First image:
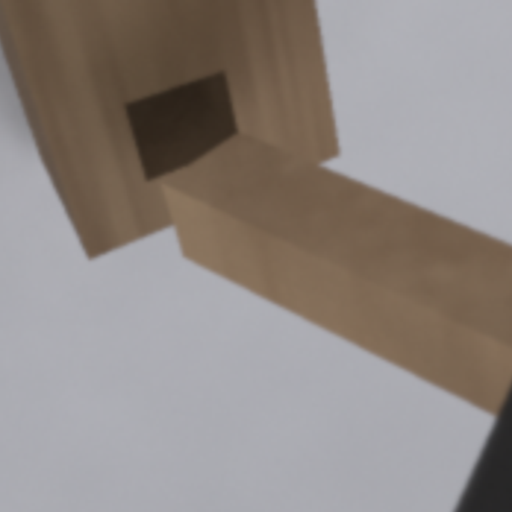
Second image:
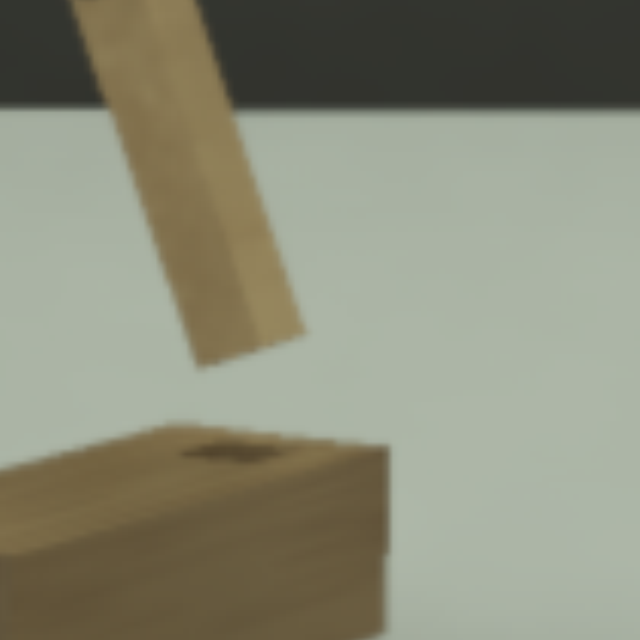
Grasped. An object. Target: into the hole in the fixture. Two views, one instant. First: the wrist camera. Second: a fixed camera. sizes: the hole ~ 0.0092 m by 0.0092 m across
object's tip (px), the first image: [211, 193]
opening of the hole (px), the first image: [185, 126]
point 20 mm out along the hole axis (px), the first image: [266, 240]
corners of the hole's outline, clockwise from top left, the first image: [124, 104], [224, 70], [241, 145], [146, 182]
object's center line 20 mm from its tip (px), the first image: [382, 272]
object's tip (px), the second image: [252, 352]
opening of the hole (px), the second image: [236, 452]
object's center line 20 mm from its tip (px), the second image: [188, 163]
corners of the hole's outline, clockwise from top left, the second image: [173, 454], [223, 440], [300, 449], [250, 463]
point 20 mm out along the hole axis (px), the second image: [236, 255]
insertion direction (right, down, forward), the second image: [-0.02, 0.98, 0.19]
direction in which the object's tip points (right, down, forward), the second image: [0.32, 0.95, 0.04]
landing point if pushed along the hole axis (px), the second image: [252, 451]
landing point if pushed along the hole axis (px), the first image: [174, 138]
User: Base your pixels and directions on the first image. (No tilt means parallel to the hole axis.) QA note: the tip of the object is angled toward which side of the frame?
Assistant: Left
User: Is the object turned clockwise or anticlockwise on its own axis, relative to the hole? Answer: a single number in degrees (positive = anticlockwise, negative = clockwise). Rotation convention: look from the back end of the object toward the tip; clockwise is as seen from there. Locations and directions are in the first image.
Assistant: 0
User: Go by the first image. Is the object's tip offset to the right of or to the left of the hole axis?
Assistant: left
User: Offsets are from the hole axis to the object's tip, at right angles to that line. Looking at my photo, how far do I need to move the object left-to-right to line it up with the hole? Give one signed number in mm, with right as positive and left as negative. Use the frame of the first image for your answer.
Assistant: +1.4 mm
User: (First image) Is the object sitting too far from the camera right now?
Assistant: Yes
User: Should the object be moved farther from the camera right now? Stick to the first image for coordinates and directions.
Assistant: No
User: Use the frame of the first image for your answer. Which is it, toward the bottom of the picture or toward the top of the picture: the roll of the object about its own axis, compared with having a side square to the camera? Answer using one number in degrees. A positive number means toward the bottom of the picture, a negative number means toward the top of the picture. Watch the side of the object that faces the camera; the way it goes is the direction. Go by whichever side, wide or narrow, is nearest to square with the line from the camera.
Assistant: -36
